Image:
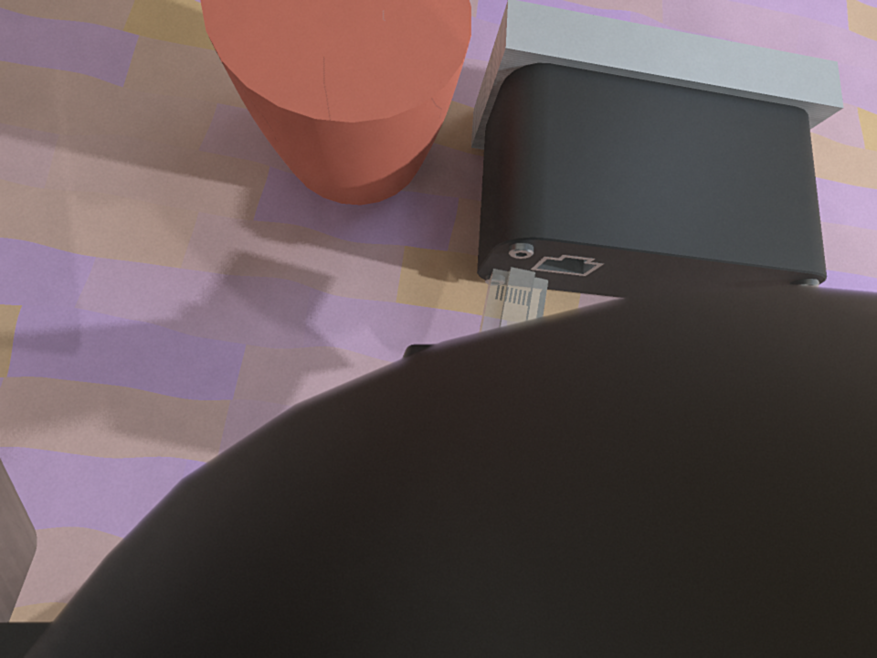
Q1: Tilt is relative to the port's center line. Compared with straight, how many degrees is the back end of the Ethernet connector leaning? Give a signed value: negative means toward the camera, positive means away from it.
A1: -9°
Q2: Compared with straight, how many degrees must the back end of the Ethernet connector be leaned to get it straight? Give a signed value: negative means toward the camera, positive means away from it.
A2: +9°
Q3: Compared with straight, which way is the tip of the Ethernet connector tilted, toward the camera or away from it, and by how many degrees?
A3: Away from the camera, 9°
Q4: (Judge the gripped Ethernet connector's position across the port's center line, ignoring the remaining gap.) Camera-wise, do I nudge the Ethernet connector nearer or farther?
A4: farther
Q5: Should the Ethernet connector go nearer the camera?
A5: No
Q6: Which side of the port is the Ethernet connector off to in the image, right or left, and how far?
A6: Left, 10.5 mm
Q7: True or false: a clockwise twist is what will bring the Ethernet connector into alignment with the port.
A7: True
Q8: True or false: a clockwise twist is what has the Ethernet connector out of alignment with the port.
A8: False
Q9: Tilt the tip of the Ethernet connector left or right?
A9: Left
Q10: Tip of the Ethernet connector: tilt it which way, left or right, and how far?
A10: 6° to the left
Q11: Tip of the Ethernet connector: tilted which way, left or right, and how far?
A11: 6° to the right
